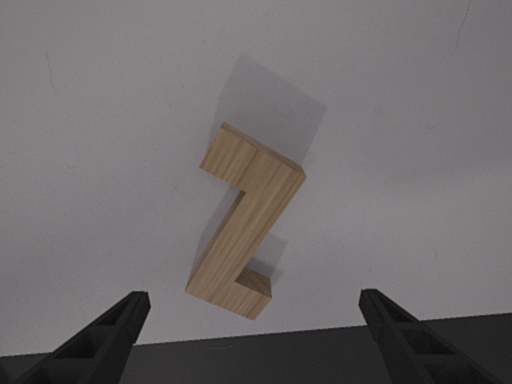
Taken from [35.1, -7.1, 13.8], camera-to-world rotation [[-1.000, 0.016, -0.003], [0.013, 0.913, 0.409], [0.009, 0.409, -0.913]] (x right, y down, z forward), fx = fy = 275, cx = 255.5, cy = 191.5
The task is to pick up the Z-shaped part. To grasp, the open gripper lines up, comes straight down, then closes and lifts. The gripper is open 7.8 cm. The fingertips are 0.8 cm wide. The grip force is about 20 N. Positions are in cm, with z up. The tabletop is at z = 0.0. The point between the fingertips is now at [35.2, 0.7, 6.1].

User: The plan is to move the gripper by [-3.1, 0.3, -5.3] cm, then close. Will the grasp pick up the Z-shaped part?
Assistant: No.

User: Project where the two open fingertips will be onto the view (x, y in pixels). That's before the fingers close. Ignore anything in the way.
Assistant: [239, 228] and [380, 227]

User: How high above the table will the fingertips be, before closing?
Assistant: 0.8 cm

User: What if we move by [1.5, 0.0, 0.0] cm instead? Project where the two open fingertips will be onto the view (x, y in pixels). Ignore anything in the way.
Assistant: [108, 299] and [317, 297]

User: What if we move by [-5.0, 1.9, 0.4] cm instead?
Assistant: [284, 341] and [485, 339]

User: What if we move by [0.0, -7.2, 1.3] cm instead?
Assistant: [73, 101] and [425, 99]

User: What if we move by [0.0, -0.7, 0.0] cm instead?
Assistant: [146, 285] and [361, 283]
